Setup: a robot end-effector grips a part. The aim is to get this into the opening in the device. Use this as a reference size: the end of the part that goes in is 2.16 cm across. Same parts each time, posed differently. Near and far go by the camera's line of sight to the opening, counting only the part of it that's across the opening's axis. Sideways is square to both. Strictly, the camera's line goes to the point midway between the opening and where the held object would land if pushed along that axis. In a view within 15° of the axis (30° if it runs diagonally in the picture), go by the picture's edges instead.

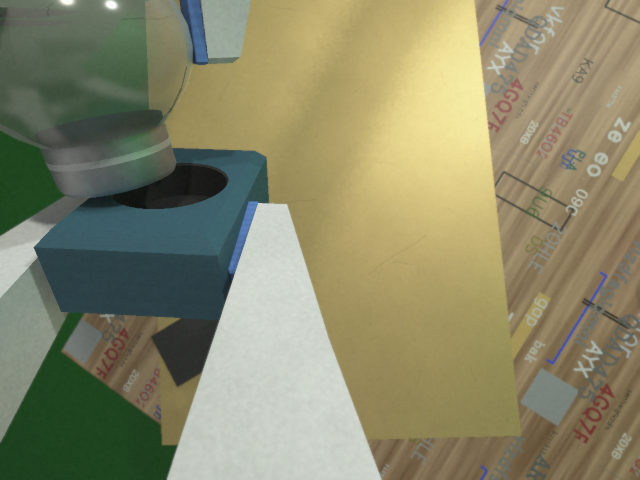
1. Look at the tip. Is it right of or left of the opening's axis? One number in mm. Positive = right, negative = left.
-8.7
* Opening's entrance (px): (171, 183)
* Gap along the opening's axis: 1.7 mm

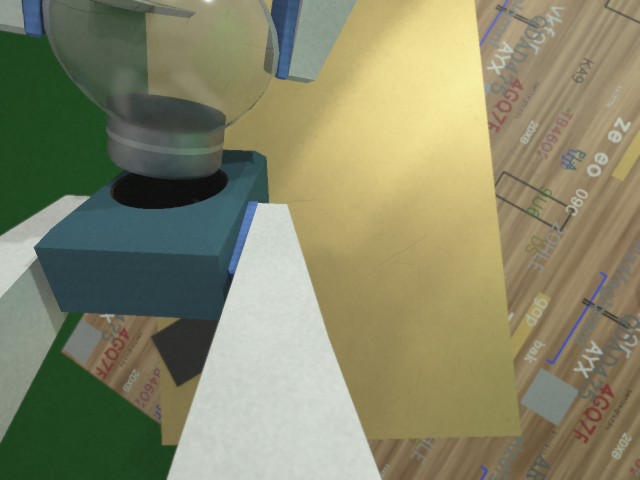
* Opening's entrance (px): (171, 183)
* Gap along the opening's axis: 3.3 mm

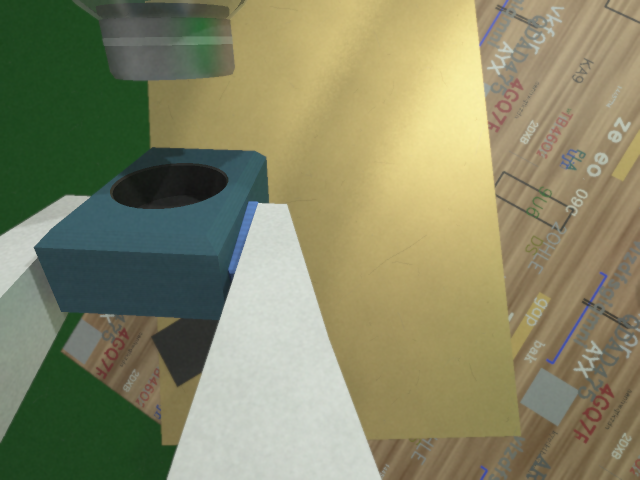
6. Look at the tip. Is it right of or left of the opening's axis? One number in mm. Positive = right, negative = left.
4.4
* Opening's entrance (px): (171, 183)
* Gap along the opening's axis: 19.8 mm

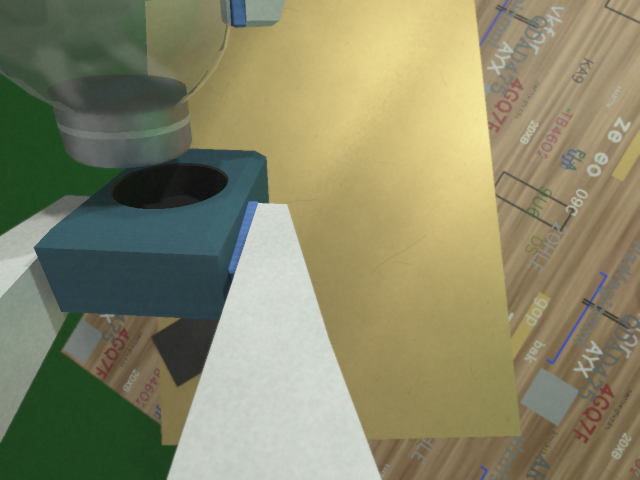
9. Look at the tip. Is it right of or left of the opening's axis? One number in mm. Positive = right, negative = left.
-5.5
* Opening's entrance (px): (171, 183)
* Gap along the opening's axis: 8.1 mm

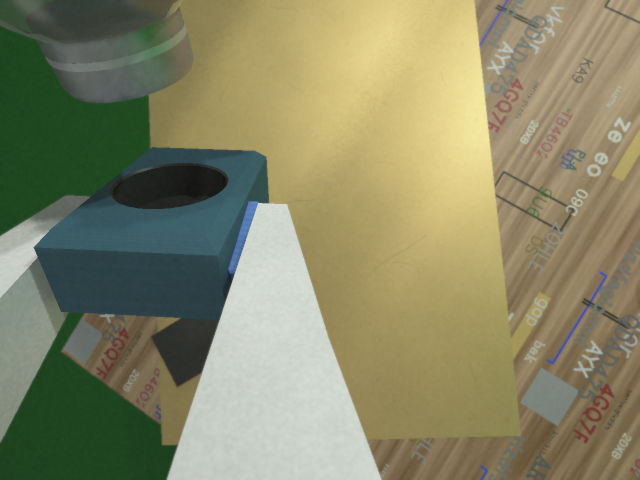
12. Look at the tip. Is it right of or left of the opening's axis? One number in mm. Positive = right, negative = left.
-2.8
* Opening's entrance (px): (171, 183)
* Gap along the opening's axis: 21.0 mm

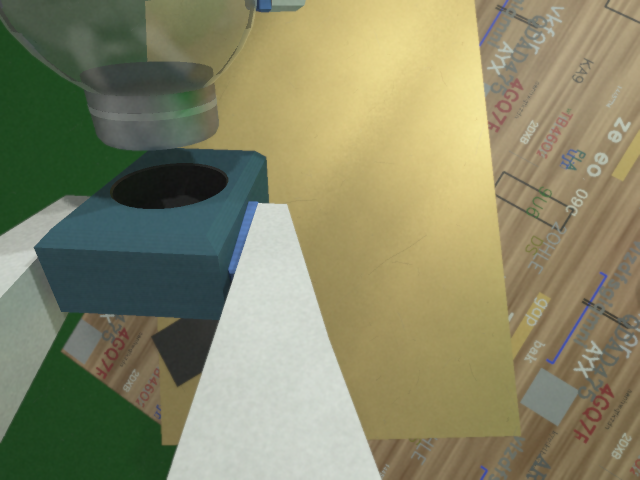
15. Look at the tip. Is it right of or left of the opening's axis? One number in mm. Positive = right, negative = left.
0.0
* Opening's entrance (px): (171, 183)
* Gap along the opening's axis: 10.4 mm

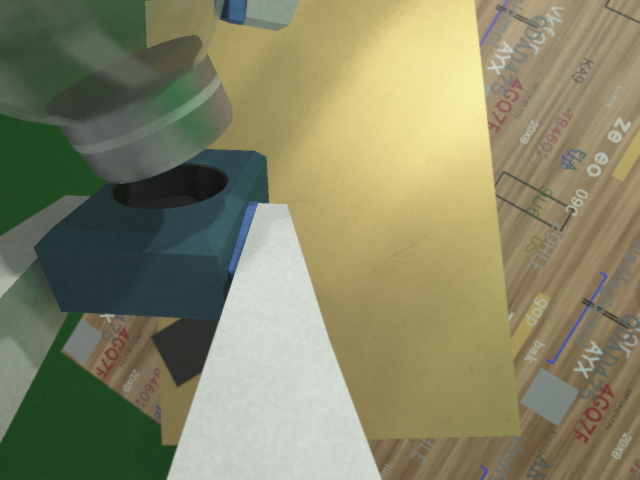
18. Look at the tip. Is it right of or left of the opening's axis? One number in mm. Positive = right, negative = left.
0.8
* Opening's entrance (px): (171, 183)
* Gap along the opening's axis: 14.2 mm

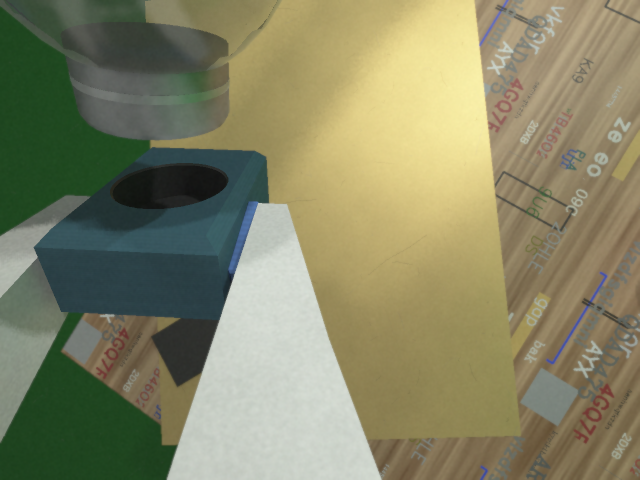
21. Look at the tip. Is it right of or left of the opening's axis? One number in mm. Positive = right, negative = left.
0.2
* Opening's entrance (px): (171, 183)
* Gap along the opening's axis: 16.9 mm
